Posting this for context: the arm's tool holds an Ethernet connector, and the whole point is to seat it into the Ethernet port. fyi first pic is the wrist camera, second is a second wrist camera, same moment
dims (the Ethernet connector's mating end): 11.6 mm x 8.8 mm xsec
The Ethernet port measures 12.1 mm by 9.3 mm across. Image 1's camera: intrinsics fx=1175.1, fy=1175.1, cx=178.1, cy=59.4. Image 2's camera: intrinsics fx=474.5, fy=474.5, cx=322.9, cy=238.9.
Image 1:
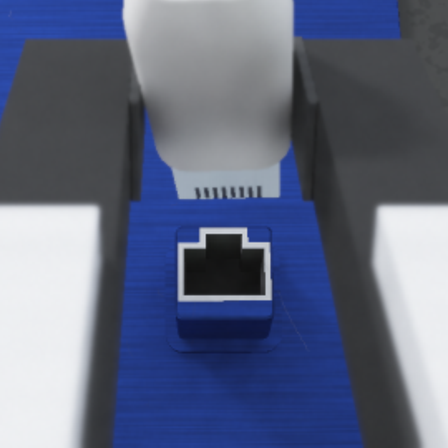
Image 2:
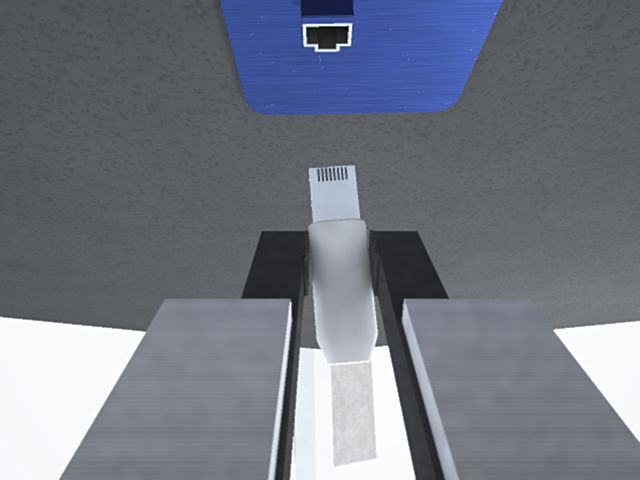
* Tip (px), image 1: x=228, y=172
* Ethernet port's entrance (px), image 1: x=224, y=271
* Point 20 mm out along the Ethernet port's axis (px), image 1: x=226, y=235
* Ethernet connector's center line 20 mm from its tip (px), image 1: x=220, y=101
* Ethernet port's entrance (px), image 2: x=327, y=35
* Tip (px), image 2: x=331, y=171
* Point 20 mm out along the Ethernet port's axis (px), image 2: x=329, y=94
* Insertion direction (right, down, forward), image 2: [-0.02, -0.95, 0.32]
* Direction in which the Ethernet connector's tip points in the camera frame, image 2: [-0.08, -0.96, 0.28]
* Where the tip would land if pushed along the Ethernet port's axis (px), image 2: x=327, y=38
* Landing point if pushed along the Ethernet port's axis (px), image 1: x=224, y=262
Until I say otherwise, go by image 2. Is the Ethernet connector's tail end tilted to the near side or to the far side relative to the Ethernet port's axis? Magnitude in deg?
3 degrees to the far side
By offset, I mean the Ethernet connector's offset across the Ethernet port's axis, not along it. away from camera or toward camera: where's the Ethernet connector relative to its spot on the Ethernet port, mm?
away from camera, 1.3 mm
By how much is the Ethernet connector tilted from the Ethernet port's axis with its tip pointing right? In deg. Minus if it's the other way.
-3
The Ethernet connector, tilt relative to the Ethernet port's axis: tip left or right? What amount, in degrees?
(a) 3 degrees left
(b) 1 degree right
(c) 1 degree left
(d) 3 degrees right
a
